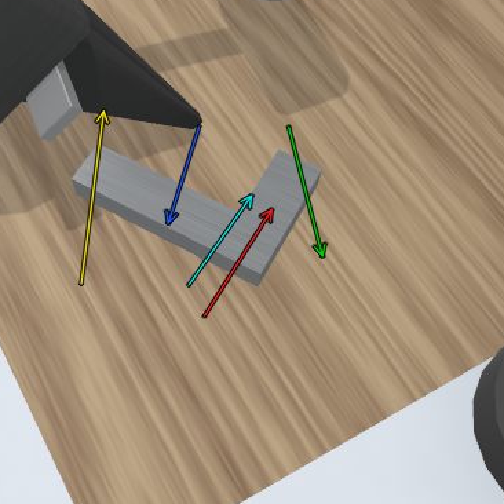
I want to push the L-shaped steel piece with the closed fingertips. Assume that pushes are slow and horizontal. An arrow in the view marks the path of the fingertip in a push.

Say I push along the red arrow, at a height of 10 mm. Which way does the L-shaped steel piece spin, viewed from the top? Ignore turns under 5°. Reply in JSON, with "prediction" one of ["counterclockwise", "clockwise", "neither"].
{"prediction": "counterclockwise"}

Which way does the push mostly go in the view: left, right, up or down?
up

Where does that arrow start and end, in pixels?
From (204, 316) to (271, 209)
